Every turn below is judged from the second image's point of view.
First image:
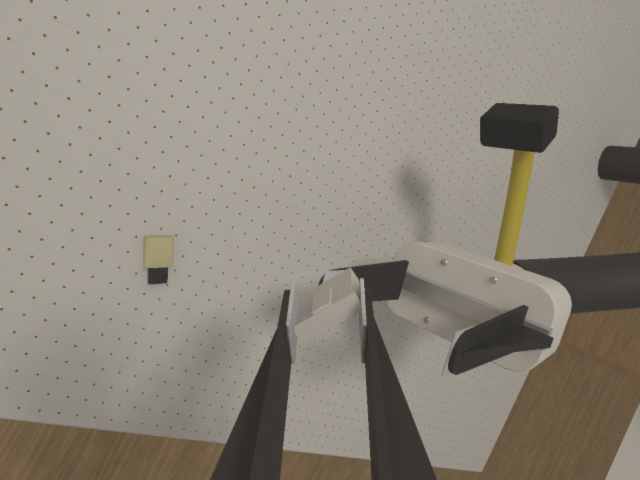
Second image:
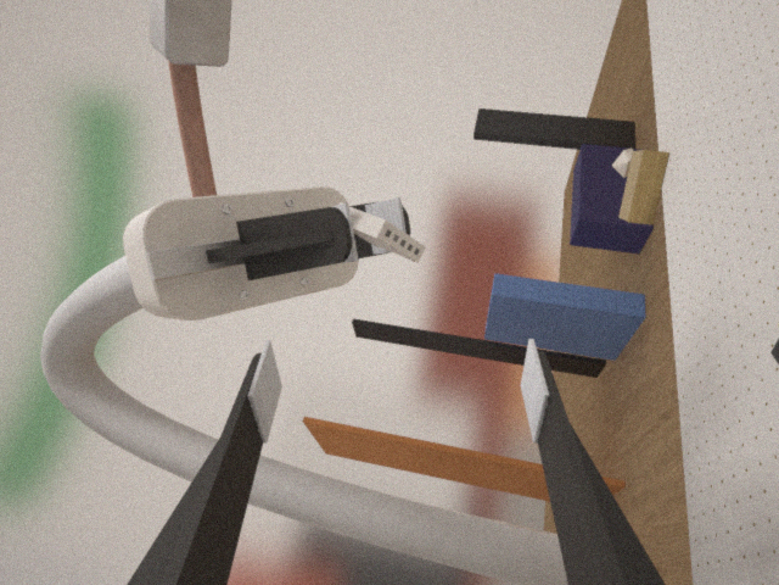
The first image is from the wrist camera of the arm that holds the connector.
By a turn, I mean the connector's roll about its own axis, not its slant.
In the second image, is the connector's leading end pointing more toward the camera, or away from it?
toward
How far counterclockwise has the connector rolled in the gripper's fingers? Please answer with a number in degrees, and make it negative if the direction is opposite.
-32
